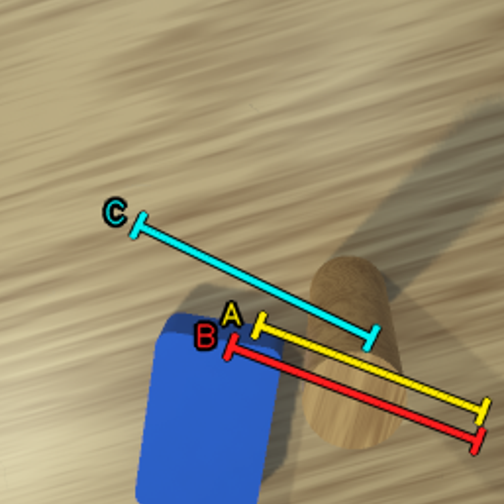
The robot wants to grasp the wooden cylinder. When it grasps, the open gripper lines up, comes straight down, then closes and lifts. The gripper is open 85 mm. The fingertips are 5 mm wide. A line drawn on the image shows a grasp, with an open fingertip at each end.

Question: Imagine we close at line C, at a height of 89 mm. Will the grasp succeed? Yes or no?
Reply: No
